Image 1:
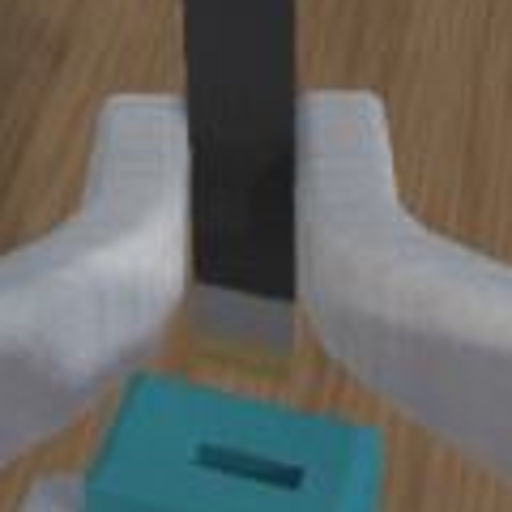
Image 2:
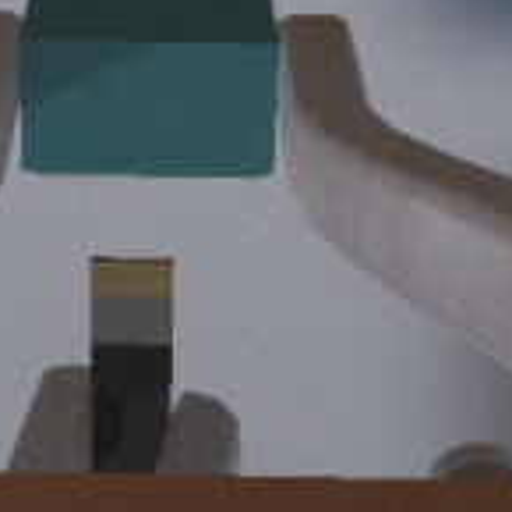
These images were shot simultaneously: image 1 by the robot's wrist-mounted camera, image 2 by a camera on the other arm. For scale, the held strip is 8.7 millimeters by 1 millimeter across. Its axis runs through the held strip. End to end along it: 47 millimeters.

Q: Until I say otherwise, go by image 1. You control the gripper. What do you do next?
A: It's lined up and straight, so guide it straight in.

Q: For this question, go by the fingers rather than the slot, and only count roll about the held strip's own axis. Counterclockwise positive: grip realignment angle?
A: +16°
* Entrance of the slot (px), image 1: (246, 463)
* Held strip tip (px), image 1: (245, 370)
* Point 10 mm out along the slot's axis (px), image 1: (245, 389)
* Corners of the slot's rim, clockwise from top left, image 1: (198, 439), (304, 466), (297, 488), (190, 461)
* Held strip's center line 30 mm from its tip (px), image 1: (241, 107)
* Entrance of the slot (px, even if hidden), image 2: (133, 157)
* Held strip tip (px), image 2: (132, 260)
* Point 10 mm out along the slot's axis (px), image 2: (132, 241)
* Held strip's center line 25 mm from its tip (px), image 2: (131, 453)
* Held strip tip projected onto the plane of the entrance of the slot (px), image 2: (132, 157)
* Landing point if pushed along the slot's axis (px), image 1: (247, 463)

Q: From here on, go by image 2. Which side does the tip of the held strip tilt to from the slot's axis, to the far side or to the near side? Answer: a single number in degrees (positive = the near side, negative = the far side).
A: 0
